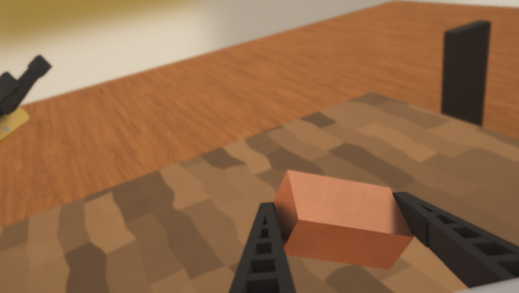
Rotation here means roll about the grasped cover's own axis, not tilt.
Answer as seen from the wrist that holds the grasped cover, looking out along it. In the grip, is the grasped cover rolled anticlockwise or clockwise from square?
Clockwise
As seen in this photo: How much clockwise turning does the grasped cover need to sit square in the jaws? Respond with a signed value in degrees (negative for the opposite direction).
-19
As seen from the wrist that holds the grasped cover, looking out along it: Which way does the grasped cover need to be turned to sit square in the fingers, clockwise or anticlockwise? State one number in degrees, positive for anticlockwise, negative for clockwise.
+19
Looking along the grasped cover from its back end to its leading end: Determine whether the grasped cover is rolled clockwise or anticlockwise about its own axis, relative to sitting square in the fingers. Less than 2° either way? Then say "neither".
Clockwise
